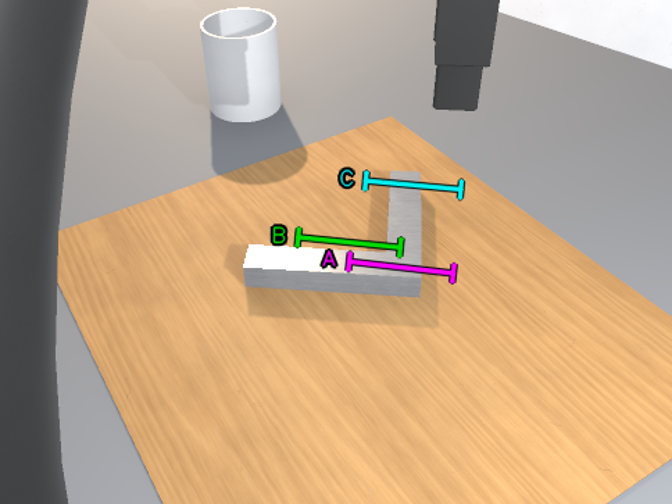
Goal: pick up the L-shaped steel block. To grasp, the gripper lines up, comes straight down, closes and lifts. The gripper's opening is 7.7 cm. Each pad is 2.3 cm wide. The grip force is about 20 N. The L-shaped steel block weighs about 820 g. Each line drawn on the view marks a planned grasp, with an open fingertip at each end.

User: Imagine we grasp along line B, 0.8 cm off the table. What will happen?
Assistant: A finger hits the L-shaped steel block on the way in.
